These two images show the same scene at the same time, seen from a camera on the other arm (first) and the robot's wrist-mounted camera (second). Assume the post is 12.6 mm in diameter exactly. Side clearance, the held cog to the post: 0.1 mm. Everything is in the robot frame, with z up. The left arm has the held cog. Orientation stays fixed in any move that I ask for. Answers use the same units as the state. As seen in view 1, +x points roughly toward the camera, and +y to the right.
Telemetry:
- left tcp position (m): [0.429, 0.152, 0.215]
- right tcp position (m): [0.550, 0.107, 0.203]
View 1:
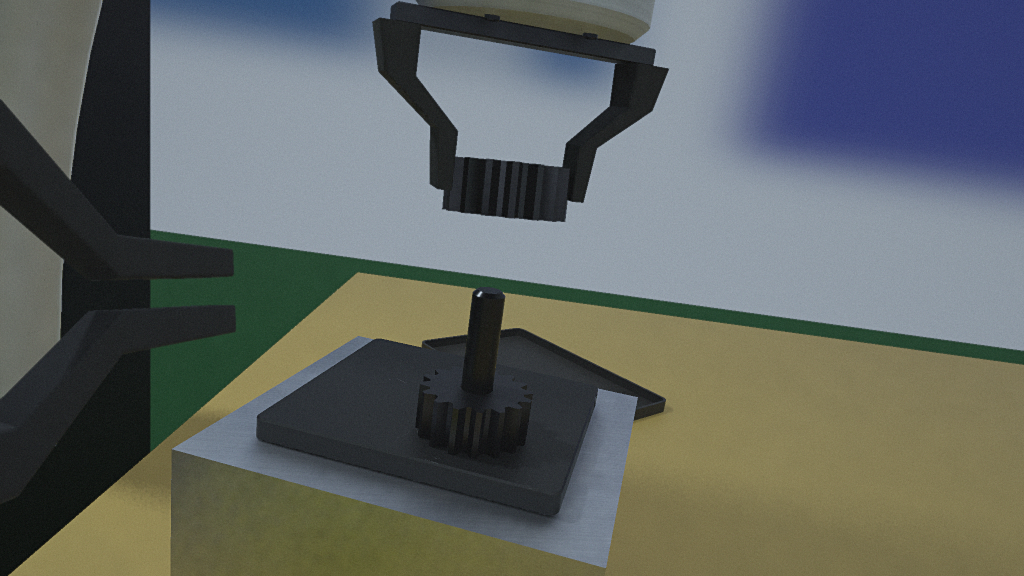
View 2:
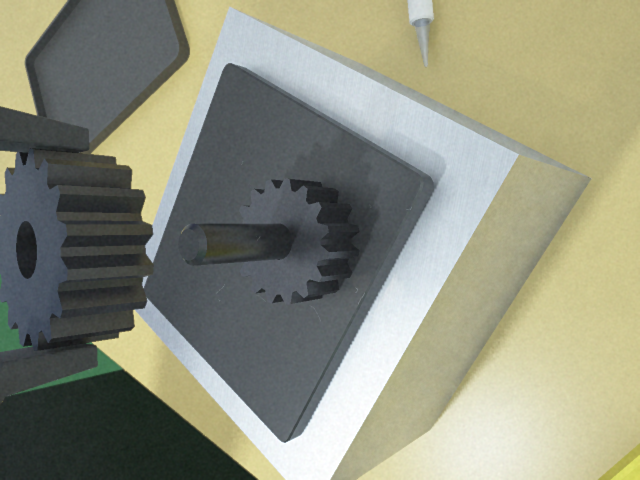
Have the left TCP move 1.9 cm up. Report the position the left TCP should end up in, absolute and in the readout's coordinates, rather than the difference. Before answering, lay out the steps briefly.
Now at [0.429, 0.152, 0.215]
Move by [0.000, 0.000, 0.019]
x: 0.429 + 0.000 = 0.429
y: 0.152 + 0.000 = 0.152
z: 0.215 + 0.019 = 0.234
Final answer: [0.429, 0.152, 0.234]
